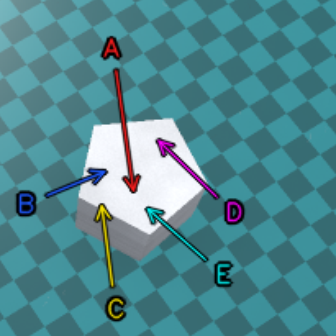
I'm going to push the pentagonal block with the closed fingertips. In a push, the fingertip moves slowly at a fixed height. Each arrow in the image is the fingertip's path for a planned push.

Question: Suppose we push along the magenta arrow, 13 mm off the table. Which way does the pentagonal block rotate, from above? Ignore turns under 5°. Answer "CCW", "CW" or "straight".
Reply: CCW
